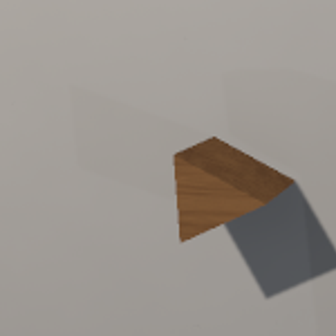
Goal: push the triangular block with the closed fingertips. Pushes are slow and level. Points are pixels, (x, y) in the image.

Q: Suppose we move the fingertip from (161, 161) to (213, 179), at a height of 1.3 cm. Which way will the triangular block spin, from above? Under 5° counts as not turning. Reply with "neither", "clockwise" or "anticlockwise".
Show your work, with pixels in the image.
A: In the image, it goes mostly right.
The center of mass is at (225, 189). Projected to the push's height, it's at (231, 185).
The push's line passes through the center of mass.
Pushing right, through the center of mass, slides it with almost no turn.
Answer: neither
